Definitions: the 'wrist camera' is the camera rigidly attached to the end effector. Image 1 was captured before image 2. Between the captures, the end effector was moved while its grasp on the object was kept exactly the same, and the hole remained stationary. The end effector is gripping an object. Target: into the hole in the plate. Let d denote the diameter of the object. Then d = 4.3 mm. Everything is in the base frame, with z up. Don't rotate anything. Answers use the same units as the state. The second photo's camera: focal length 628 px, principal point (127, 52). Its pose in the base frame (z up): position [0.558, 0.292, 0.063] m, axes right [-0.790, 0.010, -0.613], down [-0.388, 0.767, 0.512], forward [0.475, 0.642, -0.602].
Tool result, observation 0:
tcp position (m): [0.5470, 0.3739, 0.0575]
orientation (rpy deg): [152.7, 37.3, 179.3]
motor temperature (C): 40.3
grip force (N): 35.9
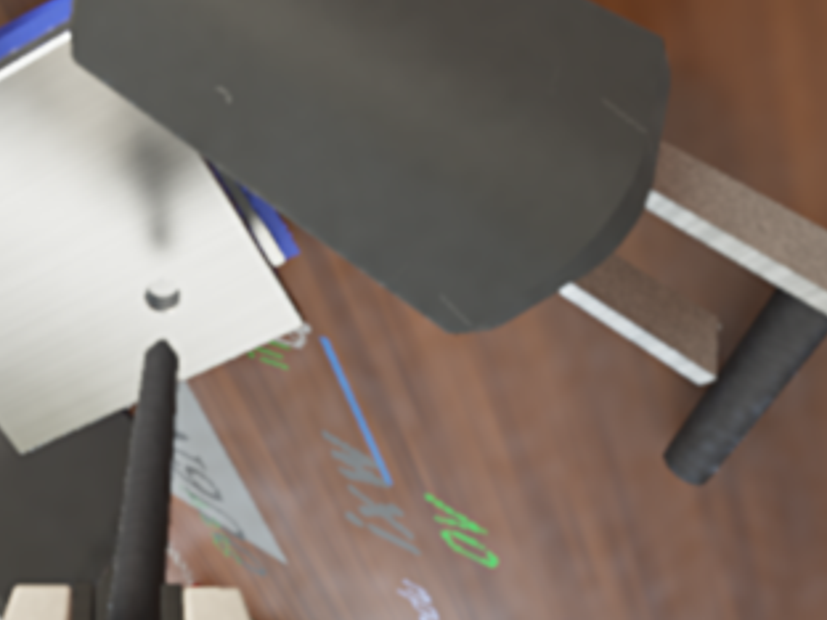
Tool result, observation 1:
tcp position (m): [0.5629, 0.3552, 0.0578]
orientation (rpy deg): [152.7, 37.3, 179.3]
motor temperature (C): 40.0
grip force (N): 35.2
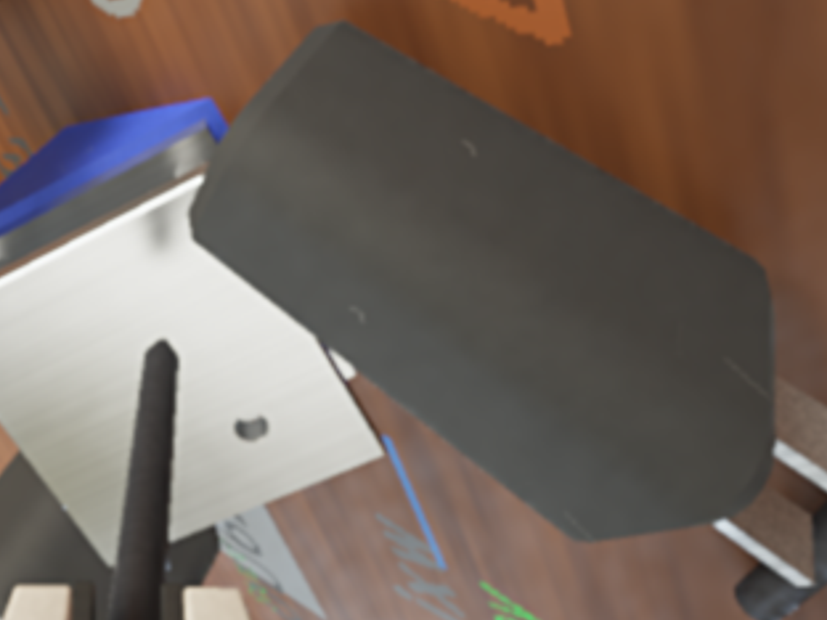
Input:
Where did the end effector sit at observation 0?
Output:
[0.5470, 0.3739, 0.0575]
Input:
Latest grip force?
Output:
35.2 N
